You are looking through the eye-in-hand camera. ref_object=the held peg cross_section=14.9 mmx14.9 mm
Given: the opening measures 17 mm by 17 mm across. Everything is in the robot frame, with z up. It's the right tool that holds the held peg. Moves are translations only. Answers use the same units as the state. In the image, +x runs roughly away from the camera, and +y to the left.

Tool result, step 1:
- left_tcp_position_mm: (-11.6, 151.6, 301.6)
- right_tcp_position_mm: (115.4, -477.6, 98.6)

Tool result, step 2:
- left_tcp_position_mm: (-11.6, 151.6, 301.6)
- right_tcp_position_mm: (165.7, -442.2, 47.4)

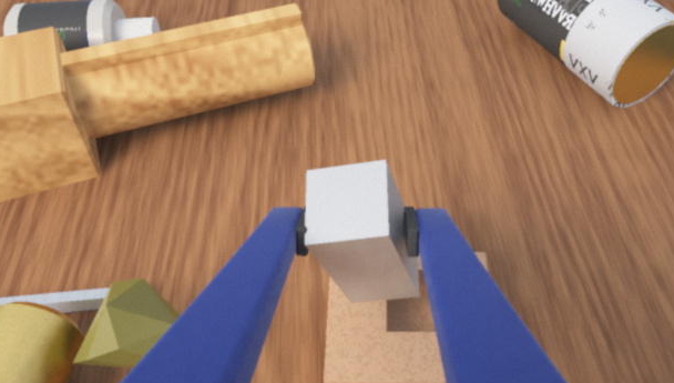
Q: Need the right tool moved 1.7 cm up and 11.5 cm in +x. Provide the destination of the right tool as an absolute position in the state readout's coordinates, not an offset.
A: (280.7, -442.2, 64.4)
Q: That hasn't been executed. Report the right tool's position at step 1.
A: (115.4, -477.6, 98.6)
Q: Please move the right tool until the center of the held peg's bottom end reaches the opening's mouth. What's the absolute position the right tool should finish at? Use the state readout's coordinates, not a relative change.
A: (165.9, -451.3, 34.4)
